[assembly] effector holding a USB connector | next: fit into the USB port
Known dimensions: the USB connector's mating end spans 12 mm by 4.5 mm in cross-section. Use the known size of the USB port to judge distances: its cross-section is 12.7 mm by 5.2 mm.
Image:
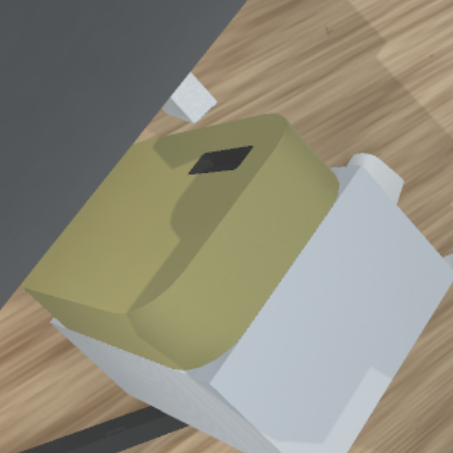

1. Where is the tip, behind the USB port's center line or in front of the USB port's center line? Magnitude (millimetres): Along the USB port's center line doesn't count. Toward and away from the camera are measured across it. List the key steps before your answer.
Tip at [191, 108], USB port at [219, 160]
Gap along the axis ≈ 11.0 mm
Pushed straight in, it lands at [237, 158]
Its miss has a component of 9.7 px toward the viewer
Scale that way ≈ 2.56 px/mm
Offset = 9.7 / 2.56 = 3.8 mm
Answer: 3.8 mm in front
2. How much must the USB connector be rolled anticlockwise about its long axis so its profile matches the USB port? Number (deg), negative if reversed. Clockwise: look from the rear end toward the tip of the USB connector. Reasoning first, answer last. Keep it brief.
Across its tip, its midline runs from [180, 119] to [202, 98]
Matched to the USB port, that would run from [182, 119] to [199, 98]
So it's rolled about 21° clockwise
Answer: 21
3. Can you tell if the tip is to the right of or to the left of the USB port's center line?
right
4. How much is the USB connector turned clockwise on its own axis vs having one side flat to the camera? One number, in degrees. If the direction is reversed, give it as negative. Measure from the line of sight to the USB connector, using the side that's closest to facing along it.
-11
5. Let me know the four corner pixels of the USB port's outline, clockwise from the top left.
[203, 153], [255, 144], [236, 169], [186, 175]
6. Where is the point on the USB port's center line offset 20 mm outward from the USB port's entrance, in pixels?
[136, 72]
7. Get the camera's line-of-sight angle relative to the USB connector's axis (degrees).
70
